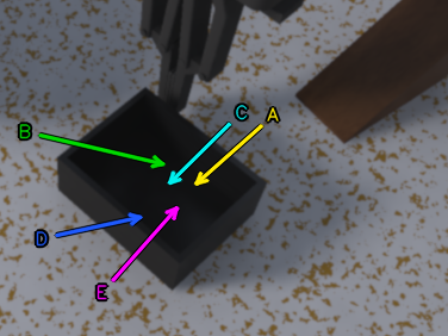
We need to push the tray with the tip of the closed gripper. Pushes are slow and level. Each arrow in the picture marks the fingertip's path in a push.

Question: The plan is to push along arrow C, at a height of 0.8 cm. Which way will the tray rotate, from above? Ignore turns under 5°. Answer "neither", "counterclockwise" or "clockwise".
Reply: neither
